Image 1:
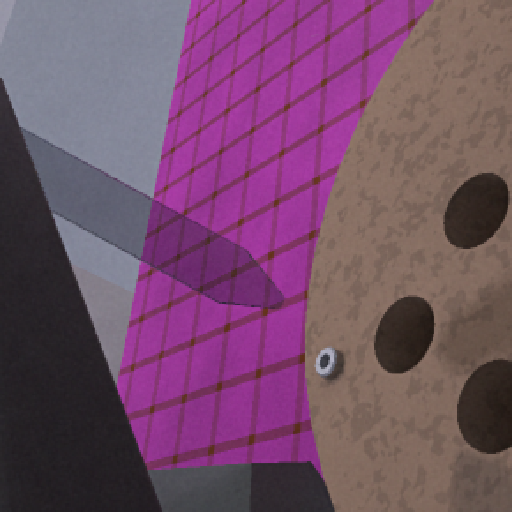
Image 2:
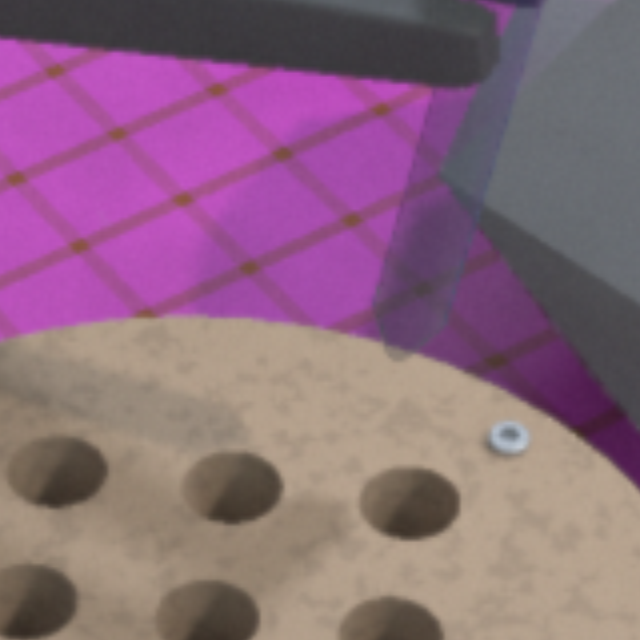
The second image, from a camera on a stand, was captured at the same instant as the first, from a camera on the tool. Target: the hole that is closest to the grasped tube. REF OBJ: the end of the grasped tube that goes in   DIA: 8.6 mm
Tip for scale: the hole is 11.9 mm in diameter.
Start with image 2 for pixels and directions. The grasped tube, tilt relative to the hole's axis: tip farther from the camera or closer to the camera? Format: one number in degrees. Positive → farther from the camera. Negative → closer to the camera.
2

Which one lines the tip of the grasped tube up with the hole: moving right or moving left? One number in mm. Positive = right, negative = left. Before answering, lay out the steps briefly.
Tip at [396, 355], hole at [409, 502]
Gap along the axis ≈ 20.6 mm
Pushed straight in, it lands at [393, 480]
Its miss has a component of 16.3 px left
Scale that way ≈ 8.6 px/mm
Offset = 16.3 / 8.6 = 1.9 mm
Final answer: 1.9

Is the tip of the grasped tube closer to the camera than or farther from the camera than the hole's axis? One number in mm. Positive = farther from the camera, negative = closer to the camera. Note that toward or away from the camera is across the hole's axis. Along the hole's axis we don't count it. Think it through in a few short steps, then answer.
Image 2: tip at [396, 355], hole at [409, 502]
Image 1: tip at [280, 302], hole at [403, 333]
Let g be the gap along the axis, d the offset away from image 2's camera, and s the offset to the right in image 2
s ≈ -1.9 mm
In image 2 it looks 16.7 mm out along the axis: 0.68 g + 0.73 d = 16.7
In image 1 it looks 3.6 mm across the axis (down is positive): 1.0 d - 0.06 s = 3.6
Solving: g = 20.8 mm, d = 3.5 mm
Final answer: 3.5

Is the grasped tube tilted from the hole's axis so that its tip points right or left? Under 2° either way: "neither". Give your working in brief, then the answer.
Tip at [396, 355]
30 mm back along its center line: [451, 169]
If it were straight, that would be at [401, 158]
The difference has a component of 50.7 px right
At about 9.33 px/mm, that's 50.7 / 9.33 = 5.4 mm
Its back end leans asin(5.4 / 30) = 10° that way, so its tip points left
Final answer: left
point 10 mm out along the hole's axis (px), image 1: [346, 306]
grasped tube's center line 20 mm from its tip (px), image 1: [155, 234]
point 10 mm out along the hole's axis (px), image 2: [411, 443]
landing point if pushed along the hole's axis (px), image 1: [400, 360]
